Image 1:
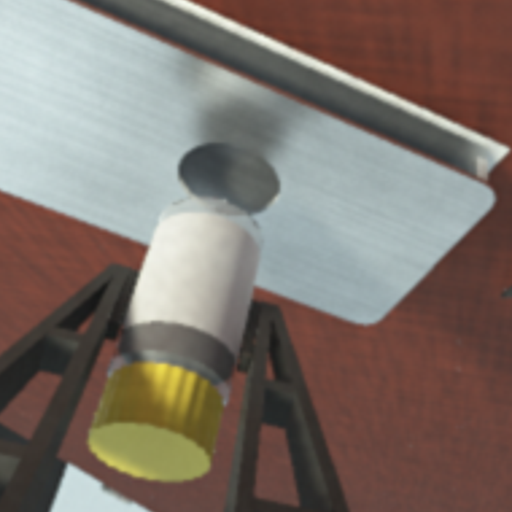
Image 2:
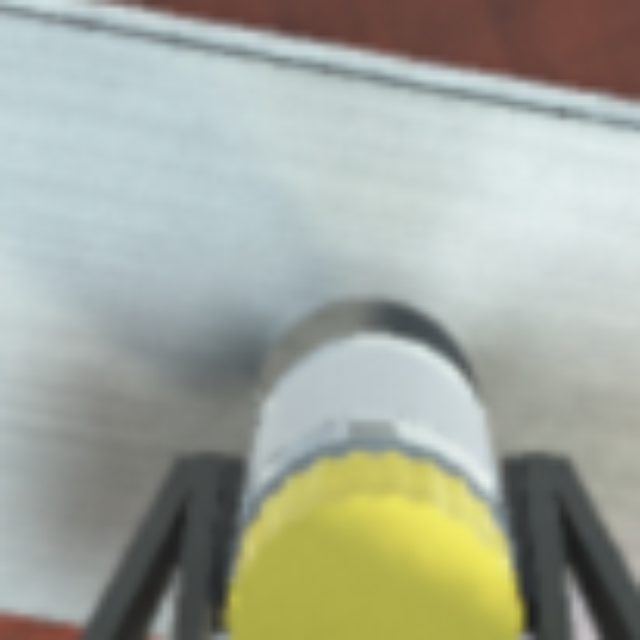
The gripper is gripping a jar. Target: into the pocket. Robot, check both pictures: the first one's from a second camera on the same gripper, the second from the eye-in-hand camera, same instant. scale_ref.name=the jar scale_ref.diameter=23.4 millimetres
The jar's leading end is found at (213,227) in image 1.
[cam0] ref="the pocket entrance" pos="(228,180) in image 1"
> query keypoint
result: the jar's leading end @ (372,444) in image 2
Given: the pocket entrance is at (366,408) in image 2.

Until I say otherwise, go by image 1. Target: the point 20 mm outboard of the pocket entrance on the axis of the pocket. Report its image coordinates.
(210,245)

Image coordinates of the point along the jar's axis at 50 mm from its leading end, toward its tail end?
(155,431)

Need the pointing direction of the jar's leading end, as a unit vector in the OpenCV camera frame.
[0.12, -0.73, 0.67]

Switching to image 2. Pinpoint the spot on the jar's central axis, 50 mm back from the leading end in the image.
(374,618)

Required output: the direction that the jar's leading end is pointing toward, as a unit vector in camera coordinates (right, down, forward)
[0.00, -0.30, 0.95]

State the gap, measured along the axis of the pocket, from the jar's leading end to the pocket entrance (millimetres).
14.8 mm

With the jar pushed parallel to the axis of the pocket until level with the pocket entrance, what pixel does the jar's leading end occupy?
(372,409)

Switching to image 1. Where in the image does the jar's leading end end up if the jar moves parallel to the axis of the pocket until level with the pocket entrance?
(226,180)

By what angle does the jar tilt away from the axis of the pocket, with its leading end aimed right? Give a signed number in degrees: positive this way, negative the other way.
0
